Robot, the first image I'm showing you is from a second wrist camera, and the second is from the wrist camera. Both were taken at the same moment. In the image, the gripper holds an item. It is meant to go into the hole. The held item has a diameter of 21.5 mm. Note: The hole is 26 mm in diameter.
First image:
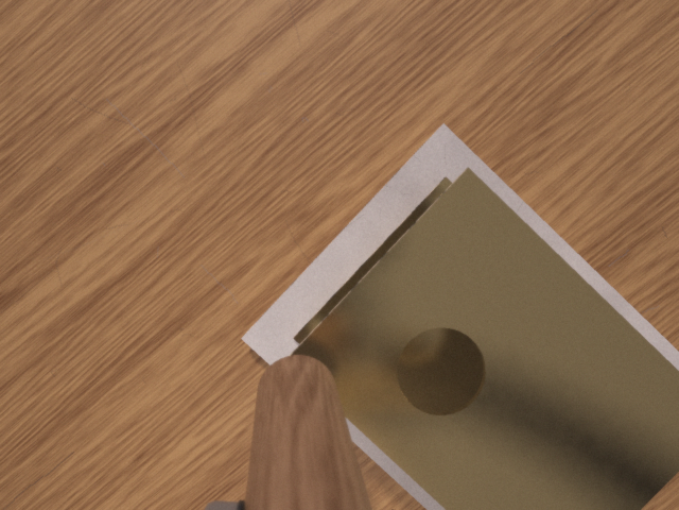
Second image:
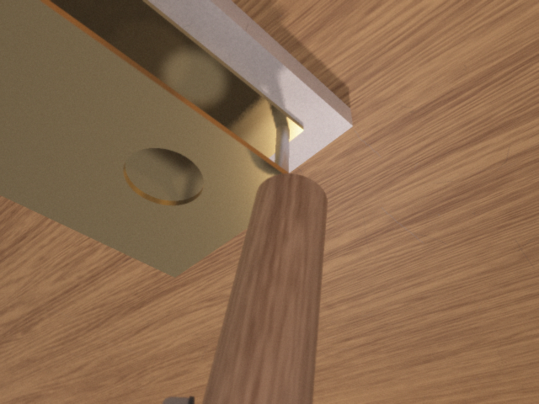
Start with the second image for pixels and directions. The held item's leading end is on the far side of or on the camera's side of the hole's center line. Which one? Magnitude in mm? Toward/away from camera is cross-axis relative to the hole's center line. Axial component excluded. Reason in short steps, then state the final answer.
The second image: tip at (292, 196), hole at (163, 178)
The first image: tip at (296, 390), hole at (441, 371)
Let g be the gap along the axis, d the offset away from the second image's camera, and s the offset to the right in the second image
s ≈ 40.3 mm
In the second image it looks -6.0 mm out along the axis: 0.73 g + 0.67 d - 0.13 s = -6.0
In the first image it looks -18.1 mm out along the axis: 0.33 g - 0.64 d - 0.7 s = -18.1
Solving: g = 9.1 mm, d = -11.1 mm
=> 11.1 mm to the camera's side

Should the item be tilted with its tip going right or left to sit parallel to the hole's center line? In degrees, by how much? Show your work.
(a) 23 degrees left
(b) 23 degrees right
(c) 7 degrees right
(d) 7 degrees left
Tip at (292, 196)
50 mm back along its center line: (266, 351)
If it were straight, that would be at (289, 360)
The difference has a component of 25.7 px left
At about 4.49 px/mm, that's 25.7 / 4.49 = 5.7 mm
Its tail end leans asin(5.7 / 50) = 7° that way, so its tip points right
=> d

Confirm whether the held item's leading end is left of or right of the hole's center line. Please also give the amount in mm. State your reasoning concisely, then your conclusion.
Tip at (292, 196), hole at (163, 178)
Gap along the axis ≈ 9.1 mm
Pushed straight in, it lands at (292, 175)
Its miss has a component of 126.3 px right
Scale that way ≈ 3.13 px/mm
Offset = 126.3 / 3.13 = 40.4 mm
=> 40.4 mm right
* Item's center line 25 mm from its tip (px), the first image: (300, 431)
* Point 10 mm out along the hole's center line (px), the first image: (448, 382)
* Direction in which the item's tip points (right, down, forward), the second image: [0.15, -0.68, 0.72]
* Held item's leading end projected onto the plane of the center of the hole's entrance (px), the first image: (298, 380)
